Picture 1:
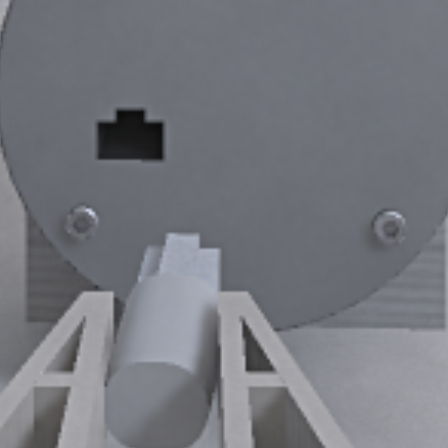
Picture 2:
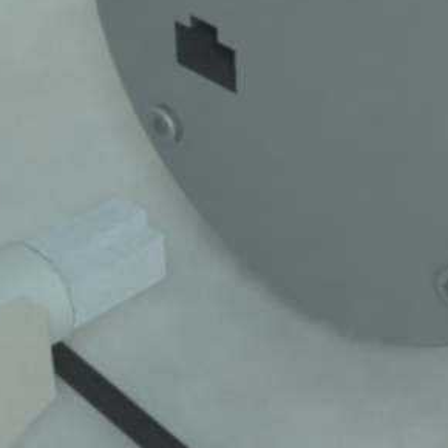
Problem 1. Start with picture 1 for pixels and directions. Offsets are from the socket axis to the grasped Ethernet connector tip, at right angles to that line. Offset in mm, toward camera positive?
-10.5 mm
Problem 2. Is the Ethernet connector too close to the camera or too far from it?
Too far
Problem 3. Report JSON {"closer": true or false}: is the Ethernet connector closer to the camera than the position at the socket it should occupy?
{"closer": false}
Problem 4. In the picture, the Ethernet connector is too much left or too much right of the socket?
Too much right
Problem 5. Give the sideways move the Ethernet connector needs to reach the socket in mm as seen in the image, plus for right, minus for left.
-12.7 mm
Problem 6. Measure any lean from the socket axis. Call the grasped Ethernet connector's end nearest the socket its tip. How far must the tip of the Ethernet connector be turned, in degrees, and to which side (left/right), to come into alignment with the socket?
3 degrees, left
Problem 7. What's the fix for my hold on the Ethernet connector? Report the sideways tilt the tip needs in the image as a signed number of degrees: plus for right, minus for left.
-3°
